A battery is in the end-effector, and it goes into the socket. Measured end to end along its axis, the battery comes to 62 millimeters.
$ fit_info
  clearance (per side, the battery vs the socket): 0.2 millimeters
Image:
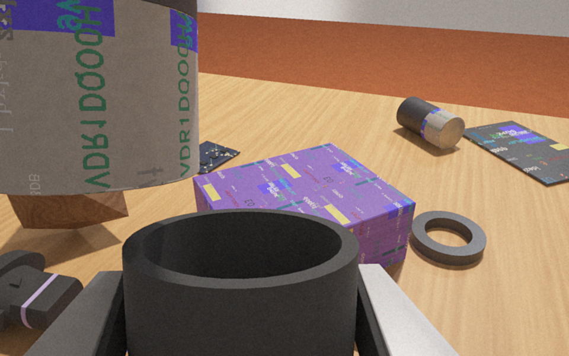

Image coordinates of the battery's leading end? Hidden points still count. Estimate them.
(91, 173)
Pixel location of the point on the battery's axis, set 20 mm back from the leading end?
(83, 38)
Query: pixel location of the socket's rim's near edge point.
(266, 277)
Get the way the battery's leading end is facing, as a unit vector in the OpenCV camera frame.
[-0.02, 0.98, 0.18]
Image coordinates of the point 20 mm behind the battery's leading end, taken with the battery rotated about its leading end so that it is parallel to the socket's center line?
(82, 38)
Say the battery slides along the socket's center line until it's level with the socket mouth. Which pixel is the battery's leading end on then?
(96, 243)
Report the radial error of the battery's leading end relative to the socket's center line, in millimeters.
23.7 mm
